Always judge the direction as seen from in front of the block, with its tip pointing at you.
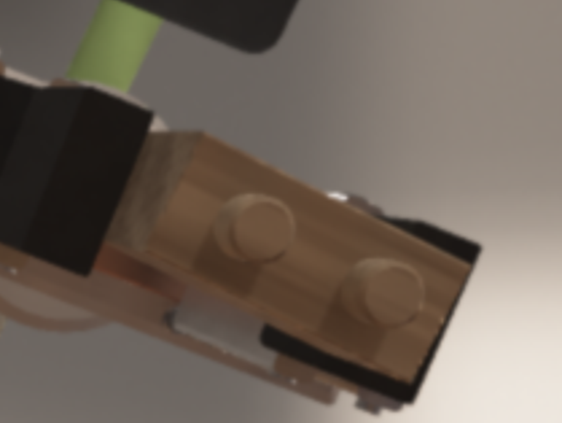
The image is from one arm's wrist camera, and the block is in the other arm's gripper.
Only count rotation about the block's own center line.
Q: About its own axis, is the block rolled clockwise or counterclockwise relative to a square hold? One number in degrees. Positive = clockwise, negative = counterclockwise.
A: 4
